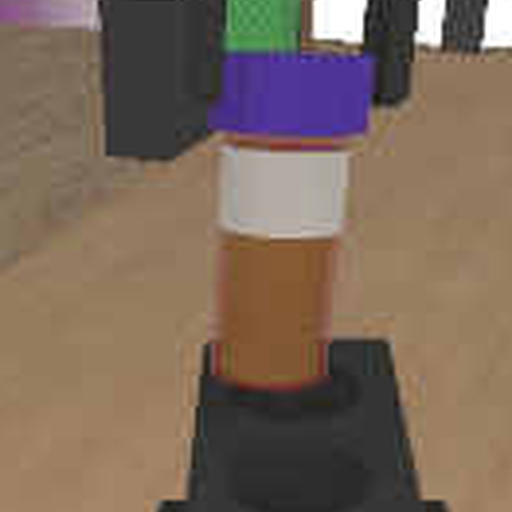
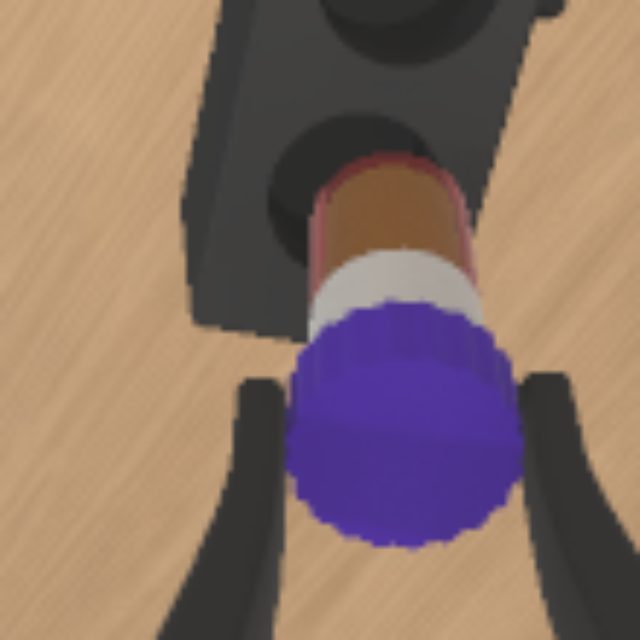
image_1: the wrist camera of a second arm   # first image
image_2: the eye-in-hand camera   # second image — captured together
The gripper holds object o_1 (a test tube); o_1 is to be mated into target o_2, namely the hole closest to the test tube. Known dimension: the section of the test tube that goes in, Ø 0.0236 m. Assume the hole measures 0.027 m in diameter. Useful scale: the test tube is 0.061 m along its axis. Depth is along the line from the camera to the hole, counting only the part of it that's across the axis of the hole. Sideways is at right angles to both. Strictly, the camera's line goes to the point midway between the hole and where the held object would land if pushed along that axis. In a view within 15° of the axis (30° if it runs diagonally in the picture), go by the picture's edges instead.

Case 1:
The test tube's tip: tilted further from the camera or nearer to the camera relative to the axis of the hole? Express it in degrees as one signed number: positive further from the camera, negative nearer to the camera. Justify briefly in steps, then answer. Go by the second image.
If it were straight, the test tube would be seen about 21° from end-on
It's seen about 28° from end-on
Its tail end leans 28 - 21 = 7° further from the camera, so its tip points nearer to the camera
So: -7

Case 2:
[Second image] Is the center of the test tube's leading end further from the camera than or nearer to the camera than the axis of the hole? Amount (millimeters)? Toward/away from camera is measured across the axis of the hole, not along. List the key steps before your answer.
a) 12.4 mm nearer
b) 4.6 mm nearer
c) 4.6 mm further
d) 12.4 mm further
The second image: tip at (389, 219), hole at (354, 198)
The first image: tip at (267, 376), hole at (294, 389)
Let g be the gap along the axis, d the offset away from the second image's camera, and s the offset to the right in the second image
s ≈ 3.5 mm
In the second image it looks 5.0 mm out along the axis: 0.35 g + 0.94 d - 0.02 s = 5.0
In the first image it looks 2.7 mm out along the axis: 0.89 g + 0.37 d - 0.27 s = 2.7
Solving: g = 2.2 mm, d = 4.6 mm
So: c

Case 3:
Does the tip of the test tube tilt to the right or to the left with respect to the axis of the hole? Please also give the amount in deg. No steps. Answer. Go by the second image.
Right, 9 degrees
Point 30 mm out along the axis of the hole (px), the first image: (297, 247)
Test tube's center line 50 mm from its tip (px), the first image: (288, 118)
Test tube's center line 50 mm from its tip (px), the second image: (400, 405)
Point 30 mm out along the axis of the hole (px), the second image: (382, 268)
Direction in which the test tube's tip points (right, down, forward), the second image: [0.10, -0.57, 0.81]
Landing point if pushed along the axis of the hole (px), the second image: (387, 215)
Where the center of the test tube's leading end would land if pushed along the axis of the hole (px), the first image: (267, 385)

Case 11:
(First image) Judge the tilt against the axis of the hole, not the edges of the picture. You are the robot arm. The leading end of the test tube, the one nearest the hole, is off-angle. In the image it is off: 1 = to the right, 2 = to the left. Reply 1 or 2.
2

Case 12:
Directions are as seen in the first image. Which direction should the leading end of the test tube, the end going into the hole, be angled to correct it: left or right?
right
